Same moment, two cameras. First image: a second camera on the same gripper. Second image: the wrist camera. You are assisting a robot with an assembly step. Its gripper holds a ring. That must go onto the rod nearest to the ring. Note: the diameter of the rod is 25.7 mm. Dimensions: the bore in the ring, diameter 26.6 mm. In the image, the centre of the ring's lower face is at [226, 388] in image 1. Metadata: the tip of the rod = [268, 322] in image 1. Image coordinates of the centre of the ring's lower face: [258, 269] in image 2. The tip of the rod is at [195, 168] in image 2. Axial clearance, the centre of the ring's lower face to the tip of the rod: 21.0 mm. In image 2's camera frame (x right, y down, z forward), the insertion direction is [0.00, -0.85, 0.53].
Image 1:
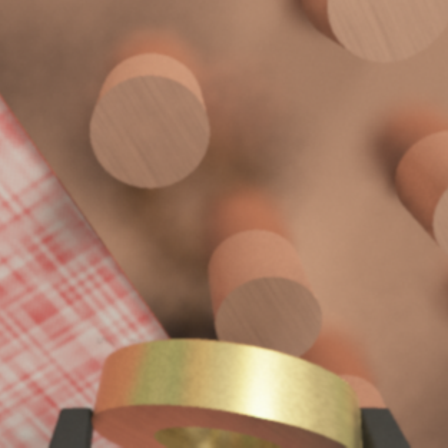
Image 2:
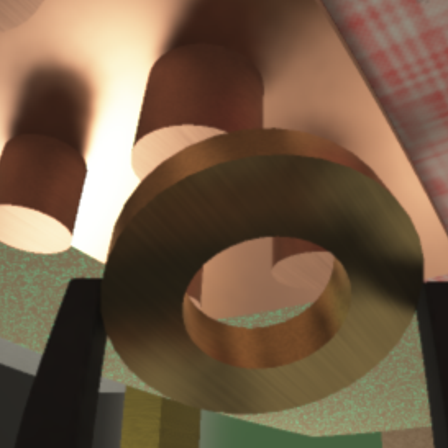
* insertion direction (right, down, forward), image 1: [-0.01, -0.30, 0.95]
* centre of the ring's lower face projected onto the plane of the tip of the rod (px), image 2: [261, 170]
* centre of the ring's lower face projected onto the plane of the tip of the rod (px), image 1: [216, 321]
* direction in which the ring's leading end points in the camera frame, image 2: [-0.17, -0.45, 0.88]
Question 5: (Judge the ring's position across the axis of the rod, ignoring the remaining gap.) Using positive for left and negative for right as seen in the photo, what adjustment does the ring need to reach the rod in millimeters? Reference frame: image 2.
+12.7 mm
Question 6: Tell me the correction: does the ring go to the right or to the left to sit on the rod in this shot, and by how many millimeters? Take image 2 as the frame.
To the left, 12.7 millimeters
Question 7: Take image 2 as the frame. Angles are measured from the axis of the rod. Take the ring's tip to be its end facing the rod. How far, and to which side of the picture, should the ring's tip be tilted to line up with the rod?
6° to the right
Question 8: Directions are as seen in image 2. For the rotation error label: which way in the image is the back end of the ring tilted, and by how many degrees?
Right, 6°
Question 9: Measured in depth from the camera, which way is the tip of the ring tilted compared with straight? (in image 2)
Away from the camera
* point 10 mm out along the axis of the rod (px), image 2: [190, 212]
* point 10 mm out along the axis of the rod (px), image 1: [277, 352]
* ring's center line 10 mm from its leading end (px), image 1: [222, 442]
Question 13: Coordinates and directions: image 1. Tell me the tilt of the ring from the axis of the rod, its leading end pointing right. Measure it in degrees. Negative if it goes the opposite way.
+15
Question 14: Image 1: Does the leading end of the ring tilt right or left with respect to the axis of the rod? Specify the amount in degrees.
right, 15°
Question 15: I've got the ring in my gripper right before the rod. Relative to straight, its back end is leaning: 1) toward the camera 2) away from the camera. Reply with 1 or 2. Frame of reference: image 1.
2
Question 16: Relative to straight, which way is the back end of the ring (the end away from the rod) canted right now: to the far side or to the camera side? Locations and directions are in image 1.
Far side
